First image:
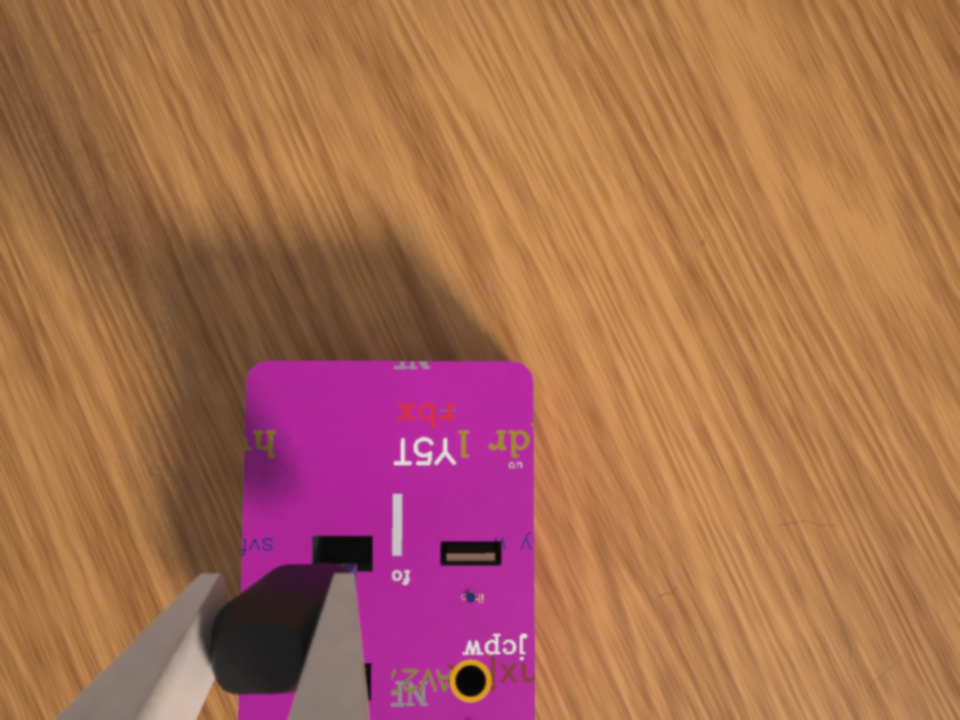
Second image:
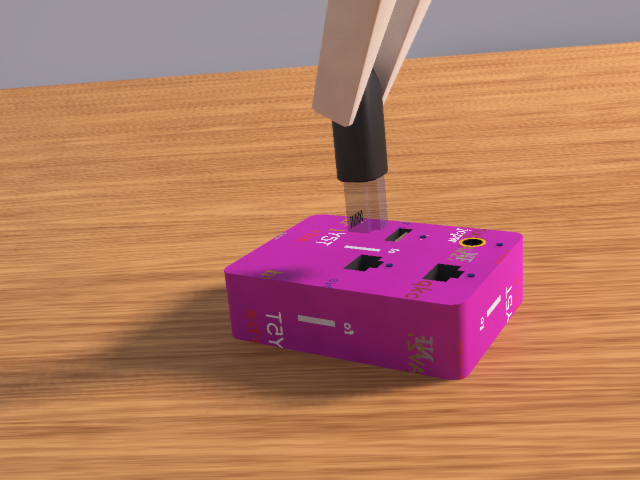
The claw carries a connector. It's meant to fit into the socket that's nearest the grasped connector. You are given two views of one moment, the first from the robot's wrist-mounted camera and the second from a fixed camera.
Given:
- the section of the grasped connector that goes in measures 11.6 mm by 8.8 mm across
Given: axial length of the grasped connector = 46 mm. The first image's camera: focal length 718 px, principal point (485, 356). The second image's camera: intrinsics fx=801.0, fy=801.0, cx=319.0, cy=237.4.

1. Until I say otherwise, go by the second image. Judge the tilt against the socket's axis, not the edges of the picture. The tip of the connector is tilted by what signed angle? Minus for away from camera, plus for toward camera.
+2.5°
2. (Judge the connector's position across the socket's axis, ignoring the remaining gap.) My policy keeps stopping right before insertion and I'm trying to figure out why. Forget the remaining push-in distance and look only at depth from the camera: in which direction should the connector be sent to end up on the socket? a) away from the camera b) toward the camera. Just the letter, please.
a
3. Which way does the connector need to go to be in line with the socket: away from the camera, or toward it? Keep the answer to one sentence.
It needs to go away from the camera.
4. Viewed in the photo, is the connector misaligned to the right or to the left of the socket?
Right
